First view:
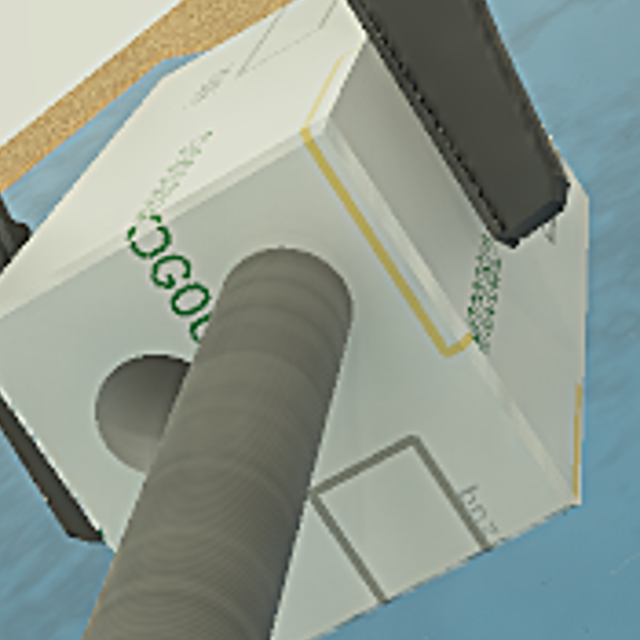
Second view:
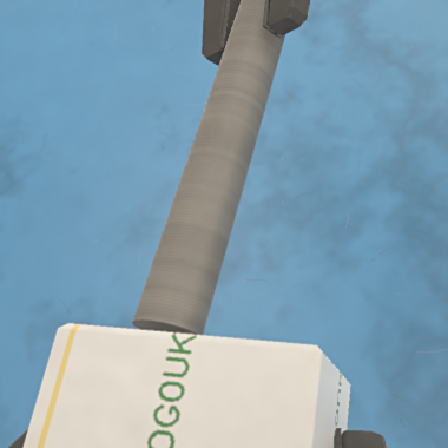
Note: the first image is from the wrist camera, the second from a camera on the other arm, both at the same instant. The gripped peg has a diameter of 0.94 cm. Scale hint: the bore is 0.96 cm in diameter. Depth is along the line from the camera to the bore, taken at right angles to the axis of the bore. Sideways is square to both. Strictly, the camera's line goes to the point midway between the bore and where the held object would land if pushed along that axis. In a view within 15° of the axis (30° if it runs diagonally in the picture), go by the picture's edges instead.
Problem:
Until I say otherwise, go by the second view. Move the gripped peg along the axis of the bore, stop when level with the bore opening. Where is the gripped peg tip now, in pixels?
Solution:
(164, 342)
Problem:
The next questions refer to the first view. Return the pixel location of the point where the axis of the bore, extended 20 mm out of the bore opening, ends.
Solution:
(85, 563)
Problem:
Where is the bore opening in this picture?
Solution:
(160, 415)
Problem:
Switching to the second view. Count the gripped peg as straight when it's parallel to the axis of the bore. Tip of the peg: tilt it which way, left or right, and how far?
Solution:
5° to the right
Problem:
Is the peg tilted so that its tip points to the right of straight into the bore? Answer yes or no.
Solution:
no
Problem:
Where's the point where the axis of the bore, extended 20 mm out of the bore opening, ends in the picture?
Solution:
(284, 213)
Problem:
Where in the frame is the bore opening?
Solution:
(264, 354)
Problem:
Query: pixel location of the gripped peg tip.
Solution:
(167, 331)
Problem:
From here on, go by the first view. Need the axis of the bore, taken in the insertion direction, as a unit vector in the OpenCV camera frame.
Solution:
[0.06, -0.24, 0.97]
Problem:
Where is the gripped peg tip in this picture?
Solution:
(286, 307)
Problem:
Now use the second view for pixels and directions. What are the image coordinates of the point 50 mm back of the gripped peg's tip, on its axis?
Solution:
(254, 46)
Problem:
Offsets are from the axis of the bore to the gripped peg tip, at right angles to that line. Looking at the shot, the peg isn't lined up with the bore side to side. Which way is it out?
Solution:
Left
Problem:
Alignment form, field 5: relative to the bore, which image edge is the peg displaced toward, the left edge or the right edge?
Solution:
Left edge
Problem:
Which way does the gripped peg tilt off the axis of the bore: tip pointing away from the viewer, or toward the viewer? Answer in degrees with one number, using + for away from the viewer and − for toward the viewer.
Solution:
-4
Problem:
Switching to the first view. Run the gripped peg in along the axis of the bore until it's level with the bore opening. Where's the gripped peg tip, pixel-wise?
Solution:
(289, 299)
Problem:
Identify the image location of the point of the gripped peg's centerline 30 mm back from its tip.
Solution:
(197, 581)
